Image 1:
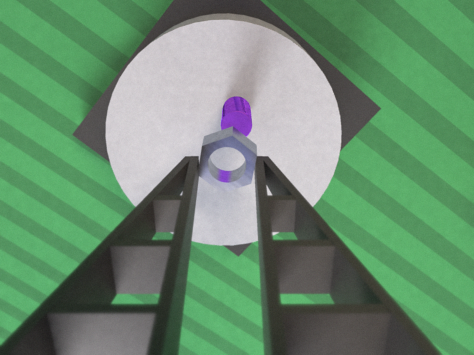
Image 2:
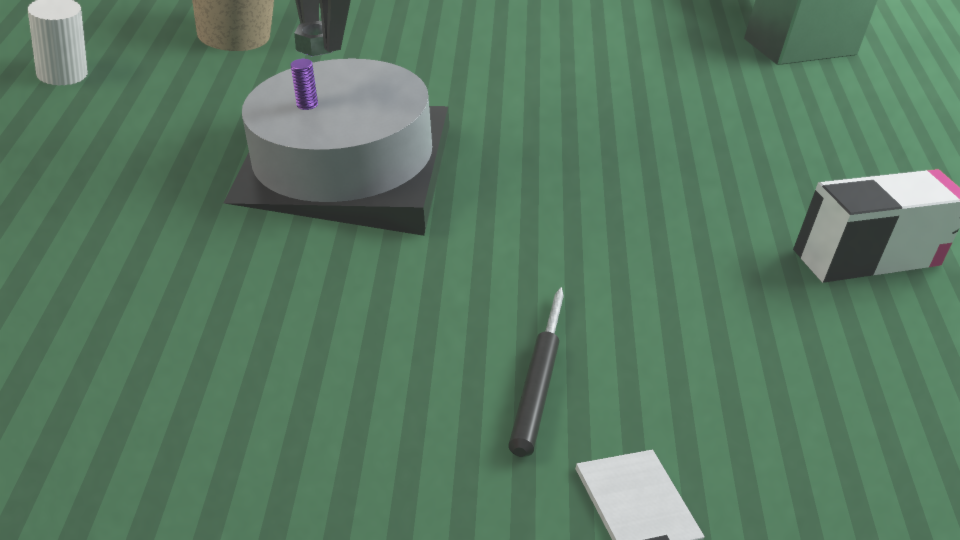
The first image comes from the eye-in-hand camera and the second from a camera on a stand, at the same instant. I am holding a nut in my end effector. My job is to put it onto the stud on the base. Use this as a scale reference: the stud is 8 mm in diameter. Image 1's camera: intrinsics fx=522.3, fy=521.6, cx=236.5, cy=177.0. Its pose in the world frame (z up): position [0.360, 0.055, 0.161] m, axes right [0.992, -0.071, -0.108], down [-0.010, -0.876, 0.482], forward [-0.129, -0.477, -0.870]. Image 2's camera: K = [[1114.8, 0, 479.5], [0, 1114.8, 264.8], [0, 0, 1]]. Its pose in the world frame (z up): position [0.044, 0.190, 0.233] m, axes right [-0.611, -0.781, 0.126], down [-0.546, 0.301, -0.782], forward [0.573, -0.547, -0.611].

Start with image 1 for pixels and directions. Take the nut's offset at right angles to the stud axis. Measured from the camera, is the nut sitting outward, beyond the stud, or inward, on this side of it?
Outward

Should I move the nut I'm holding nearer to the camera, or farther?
I should move it nearer.

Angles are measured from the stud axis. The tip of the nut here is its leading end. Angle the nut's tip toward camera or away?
away
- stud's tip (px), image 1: (236, 126)
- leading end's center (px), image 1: (228, 154)
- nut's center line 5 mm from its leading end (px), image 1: (227, 162)
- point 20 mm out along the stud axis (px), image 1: (236, 151)
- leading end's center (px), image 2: (316, 47)
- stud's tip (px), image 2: (301, 63)
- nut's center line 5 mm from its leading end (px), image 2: (315, 34)
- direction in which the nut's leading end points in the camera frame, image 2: [-0.01, 0.81, 0.59]
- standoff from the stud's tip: 5.0 mm
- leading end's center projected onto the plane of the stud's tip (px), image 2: (318, 60)
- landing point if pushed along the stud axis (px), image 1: (228, 147)
